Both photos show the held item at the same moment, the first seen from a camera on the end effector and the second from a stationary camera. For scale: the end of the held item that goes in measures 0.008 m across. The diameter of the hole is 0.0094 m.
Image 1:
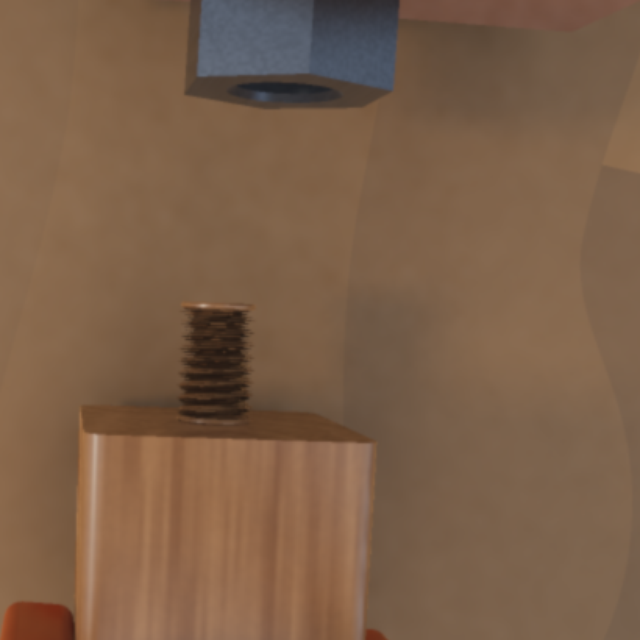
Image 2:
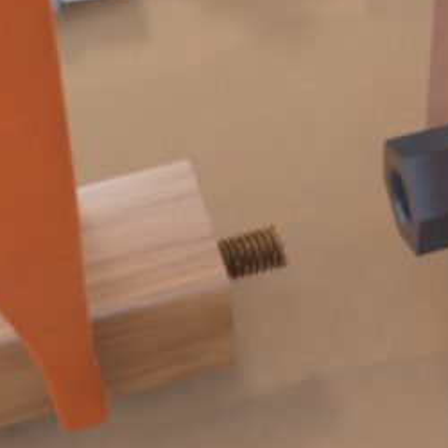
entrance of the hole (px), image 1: [284, 93]
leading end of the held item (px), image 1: [218, 303]
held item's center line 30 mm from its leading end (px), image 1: [206, 592]
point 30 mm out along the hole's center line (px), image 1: [262, 412]
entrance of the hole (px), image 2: [400, 198]
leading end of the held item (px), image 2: [281, 245]
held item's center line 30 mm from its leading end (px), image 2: [109, 289]
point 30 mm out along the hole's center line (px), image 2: [226, 243]
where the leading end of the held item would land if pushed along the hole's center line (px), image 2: [392, 216]
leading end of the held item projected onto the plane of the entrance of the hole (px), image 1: [231, 106]
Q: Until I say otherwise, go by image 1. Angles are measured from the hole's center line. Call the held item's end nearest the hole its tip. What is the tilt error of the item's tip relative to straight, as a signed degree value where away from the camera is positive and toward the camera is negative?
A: +2°
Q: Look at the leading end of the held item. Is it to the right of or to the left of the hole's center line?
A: left
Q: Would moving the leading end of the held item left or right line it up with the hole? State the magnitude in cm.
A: right, 0.50 cm
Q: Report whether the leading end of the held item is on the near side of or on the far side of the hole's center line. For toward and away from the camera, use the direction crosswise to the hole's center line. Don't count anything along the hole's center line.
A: far side
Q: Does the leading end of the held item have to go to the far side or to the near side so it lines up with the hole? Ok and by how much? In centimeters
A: near side, 0.90 cm
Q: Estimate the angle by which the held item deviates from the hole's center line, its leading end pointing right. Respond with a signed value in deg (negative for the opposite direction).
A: -1
